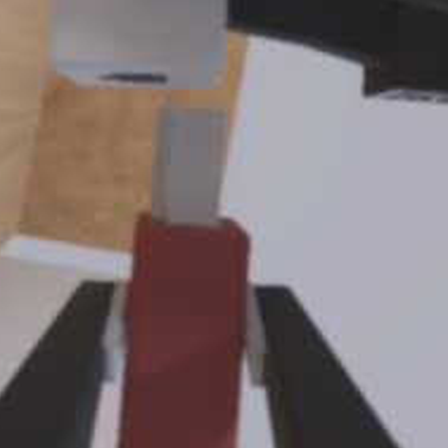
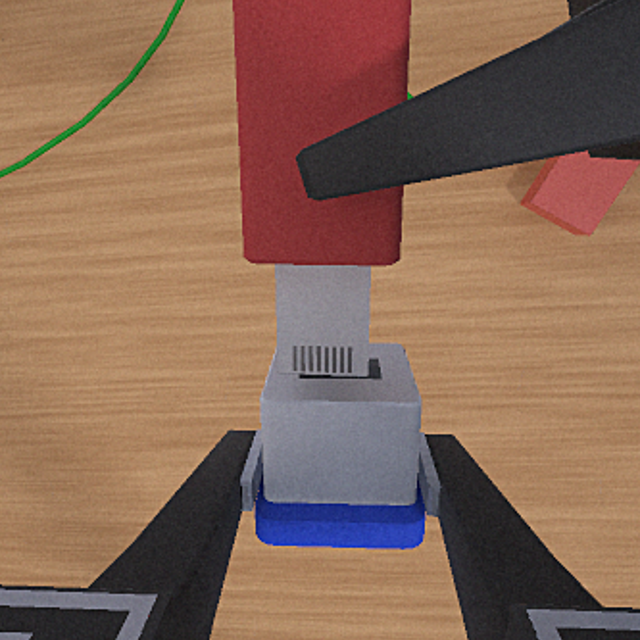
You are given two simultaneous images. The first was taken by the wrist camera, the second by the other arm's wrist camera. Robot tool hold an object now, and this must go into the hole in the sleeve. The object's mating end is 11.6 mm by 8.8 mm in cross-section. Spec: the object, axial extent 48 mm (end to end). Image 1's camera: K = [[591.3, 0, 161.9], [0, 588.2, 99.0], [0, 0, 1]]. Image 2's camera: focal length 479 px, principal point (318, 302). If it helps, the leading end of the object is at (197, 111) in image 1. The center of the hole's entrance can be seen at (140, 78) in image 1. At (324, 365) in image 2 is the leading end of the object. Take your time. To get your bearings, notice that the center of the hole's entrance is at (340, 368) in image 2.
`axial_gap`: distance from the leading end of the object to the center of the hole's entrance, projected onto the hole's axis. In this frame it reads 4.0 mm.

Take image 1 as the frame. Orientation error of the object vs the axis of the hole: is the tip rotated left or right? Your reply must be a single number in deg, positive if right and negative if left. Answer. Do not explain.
2

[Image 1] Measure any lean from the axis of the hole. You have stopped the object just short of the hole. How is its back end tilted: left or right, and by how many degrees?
Left, 2°

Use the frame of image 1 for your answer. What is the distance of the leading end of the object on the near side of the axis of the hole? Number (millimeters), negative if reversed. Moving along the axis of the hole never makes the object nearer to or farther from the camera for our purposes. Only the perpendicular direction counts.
-1.9

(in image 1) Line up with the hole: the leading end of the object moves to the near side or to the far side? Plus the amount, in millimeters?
1.9 mm to the near side

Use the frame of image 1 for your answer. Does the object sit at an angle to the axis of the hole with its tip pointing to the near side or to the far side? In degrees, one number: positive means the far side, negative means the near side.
0

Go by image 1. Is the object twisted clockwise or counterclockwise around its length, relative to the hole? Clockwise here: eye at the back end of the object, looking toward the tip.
clockwise

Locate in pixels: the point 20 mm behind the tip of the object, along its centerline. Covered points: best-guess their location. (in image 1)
(187, 258)

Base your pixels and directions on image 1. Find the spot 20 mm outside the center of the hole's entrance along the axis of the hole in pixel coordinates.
(135, 228)

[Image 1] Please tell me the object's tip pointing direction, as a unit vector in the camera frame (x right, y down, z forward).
[0.08, -0.99, 0.08]

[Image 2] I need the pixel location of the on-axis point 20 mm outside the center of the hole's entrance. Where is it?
(341, 237)

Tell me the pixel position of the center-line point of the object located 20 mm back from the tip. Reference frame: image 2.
(324, 215)

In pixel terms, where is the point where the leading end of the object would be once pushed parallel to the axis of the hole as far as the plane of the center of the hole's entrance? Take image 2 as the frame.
(324, 392)

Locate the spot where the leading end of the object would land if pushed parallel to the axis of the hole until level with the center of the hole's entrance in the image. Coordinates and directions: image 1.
(198, 82)

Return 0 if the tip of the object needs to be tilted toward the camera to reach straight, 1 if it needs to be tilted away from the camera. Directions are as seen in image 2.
1

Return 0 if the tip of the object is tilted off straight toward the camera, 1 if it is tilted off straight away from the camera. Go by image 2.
0
